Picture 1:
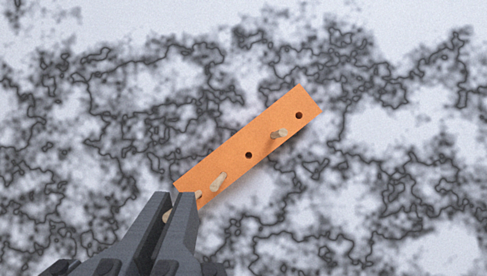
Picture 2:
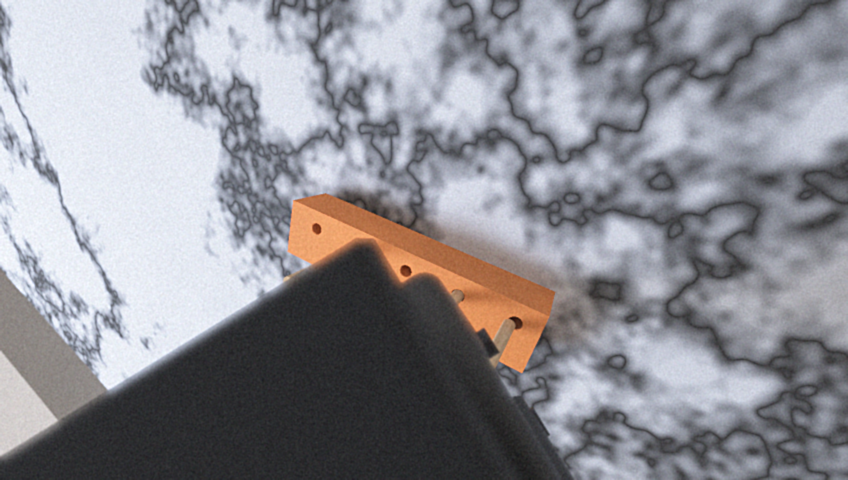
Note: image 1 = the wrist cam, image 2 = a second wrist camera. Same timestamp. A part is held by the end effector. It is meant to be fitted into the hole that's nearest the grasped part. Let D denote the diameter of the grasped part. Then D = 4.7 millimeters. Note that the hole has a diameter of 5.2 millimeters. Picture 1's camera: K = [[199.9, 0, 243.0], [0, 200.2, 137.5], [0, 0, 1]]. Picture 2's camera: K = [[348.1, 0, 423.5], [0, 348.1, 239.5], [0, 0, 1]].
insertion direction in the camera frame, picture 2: [0.42, -0.26, 0.87]
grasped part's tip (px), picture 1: [198, 193]
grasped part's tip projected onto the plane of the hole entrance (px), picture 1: [199, 192]
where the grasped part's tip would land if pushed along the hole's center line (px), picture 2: [509, 323]
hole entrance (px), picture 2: [515, 323]
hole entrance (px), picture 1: [198, 195]
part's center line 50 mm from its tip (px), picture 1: [173, 213]
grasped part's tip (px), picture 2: [508, 324]
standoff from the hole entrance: 1.1 mm
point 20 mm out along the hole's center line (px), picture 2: [503, 352]
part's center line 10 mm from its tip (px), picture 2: [501, 338]
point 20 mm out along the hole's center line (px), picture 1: [190, 203]
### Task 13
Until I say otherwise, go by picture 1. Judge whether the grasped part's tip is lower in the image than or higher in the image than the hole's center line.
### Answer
higher
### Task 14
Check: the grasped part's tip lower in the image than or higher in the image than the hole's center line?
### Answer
higher
